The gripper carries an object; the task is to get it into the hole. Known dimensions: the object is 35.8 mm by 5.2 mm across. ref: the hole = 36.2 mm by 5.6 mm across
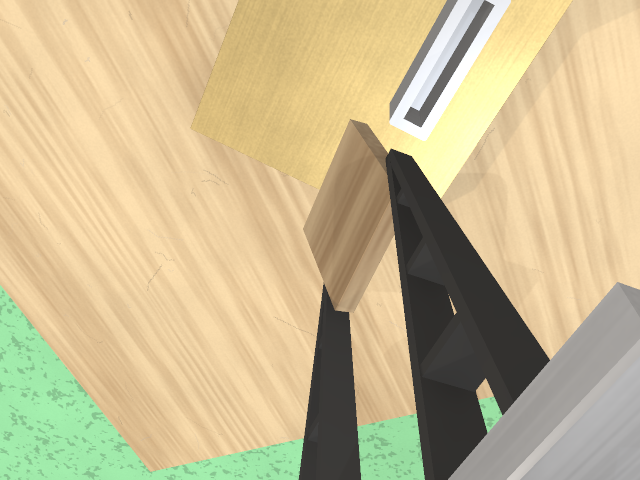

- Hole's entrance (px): [446, 65]
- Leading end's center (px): [333, 178]
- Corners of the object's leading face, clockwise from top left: [349, 118], [367, 123], [318, 231], [302, 228]
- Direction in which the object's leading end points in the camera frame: [-0.26, -0.58, 0.78]
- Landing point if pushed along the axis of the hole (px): [336, 164]

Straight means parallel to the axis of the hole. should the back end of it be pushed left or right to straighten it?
left

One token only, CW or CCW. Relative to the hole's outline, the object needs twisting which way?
CW

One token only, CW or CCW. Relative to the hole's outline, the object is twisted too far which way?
CCW

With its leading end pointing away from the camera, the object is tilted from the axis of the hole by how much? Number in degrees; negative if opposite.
-7

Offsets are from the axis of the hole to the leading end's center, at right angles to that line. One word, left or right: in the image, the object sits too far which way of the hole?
left

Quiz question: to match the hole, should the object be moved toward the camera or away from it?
Toward it

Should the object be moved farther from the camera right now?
No
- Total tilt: 21°
